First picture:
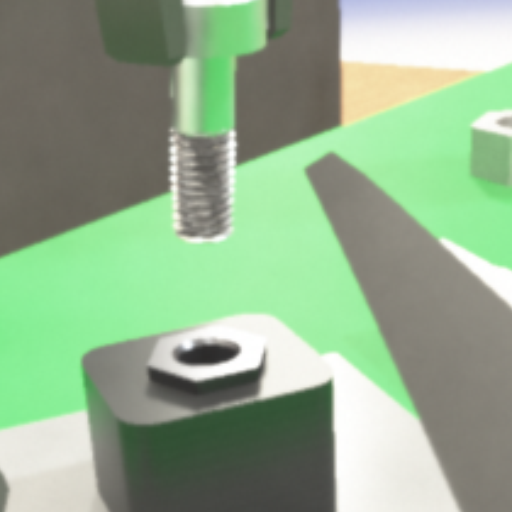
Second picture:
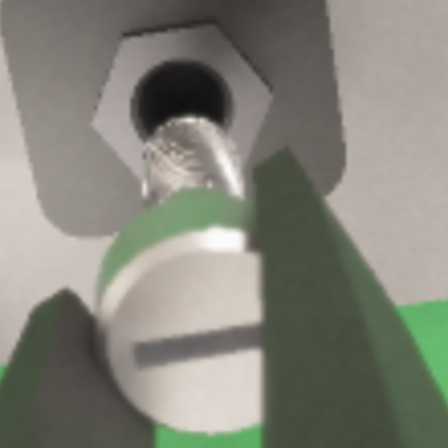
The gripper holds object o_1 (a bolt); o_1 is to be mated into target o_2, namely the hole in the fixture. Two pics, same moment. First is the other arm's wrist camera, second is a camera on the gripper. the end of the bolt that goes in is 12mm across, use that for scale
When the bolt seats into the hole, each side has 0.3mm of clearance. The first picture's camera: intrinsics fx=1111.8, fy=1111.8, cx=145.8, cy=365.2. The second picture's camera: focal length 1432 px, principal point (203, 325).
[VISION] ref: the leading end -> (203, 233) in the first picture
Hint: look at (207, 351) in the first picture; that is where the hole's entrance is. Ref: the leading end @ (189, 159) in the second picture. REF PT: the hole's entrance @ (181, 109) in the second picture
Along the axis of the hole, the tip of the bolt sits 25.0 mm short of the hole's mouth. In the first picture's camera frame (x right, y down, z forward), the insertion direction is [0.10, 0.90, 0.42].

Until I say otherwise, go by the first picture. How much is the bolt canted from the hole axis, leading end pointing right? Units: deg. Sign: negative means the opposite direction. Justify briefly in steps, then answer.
Leading end at (203, 233)
30 mm back along its center line: (202, 80)
If it were straight, that would be at (191, 79)
The difference has a component of 11.3 px right
At about 5.44 px/mm, that's 11.3 / 5.44 = 2.1 mm
Its rear end leans asin(2.1 / 30) = 4° that way, so its leading end points left
Answer: -4
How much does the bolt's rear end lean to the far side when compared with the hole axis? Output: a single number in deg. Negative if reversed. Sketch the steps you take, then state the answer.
If it were straight, the bolt would be seen about 71° from end-on
It's seen about 68° from end-on
Its rear end leans 71 - 68 = 3° to the near side, so its leading end points to the far side
Answer: -3
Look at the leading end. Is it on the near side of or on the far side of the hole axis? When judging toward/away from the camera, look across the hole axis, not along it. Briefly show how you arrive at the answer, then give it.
The first picture: leading end at (203, 233), hole at (207, 351)
The second picture: leading end at (189, 159), hole at (181, 109)
Let g be the gap along the axis, d the offset away from the first picture's camera, and s the offset to the right in the first picture
s ≈ 1.1 mm
In the first picture it looks 23.2 mm out along the axis: 0.91 g + 0.42 d = 23.2
In the second picture it looks 6.1 mm out along the axis: 0.28 g - 0.95 d + 0.11 s = 6.1
Solving: g = 25.0 mm, d = 1.1 mm
Answer: Far side
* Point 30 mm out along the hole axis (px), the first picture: (196, 211)
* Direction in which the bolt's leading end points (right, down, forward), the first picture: [0.03, 0.88, 0.48]
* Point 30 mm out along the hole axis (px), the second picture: (178, 180)
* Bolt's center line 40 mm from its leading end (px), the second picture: (209, 310)
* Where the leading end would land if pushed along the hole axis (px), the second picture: (190, 103)
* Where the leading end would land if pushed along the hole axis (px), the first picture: (212, 349)
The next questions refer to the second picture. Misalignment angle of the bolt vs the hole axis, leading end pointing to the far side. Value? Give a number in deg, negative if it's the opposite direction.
-4
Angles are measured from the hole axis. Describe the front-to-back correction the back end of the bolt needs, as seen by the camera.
Leaning toward the camera
